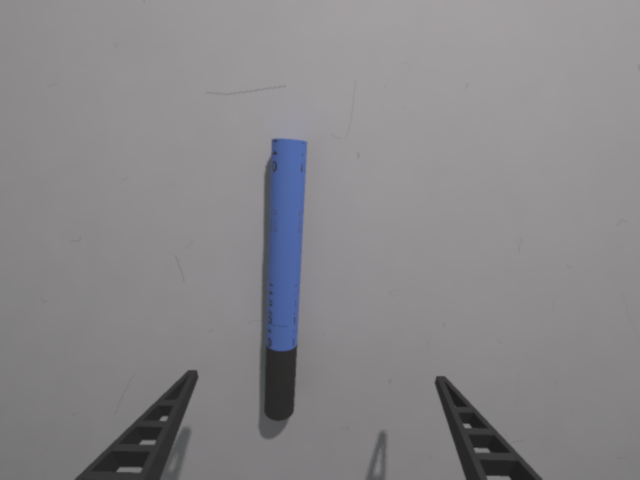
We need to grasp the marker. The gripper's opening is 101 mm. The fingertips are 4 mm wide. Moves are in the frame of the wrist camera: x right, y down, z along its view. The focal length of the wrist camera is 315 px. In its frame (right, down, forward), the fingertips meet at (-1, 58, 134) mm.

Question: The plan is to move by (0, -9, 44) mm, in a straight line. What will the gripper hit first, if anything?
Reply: The table

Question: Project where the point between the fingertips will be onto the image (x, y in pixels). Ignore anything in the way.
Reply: (317, 326)

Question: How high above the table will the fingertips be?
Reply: -8 mm
